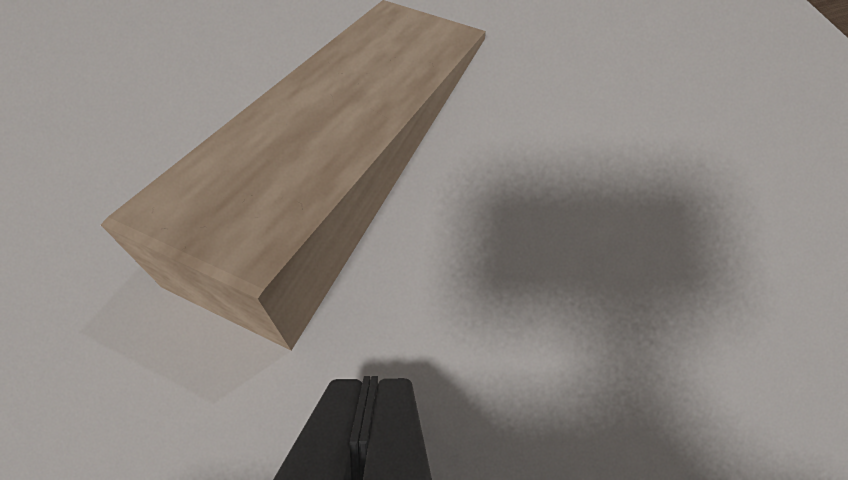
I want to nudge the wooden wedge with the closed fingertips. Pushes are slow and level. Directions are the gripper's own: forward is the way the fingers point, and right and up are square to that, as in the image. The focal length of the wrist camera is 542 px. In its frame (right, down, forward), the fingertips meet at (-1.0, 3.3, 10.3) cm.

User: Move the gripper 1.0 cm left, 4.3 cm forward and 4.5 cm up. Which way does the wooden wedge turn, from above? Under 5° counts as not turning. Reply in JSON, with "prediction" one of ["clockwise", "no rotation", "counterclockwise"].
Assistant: {"prediction": "no rotation"}

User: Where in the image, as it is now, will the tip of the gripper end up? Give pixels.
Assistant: (342, 154)

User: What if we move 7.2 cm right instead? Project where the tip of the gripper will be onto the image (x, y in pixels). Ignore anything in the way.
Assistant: (747, 405)

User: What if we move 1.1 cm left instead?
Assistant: (316, 411)
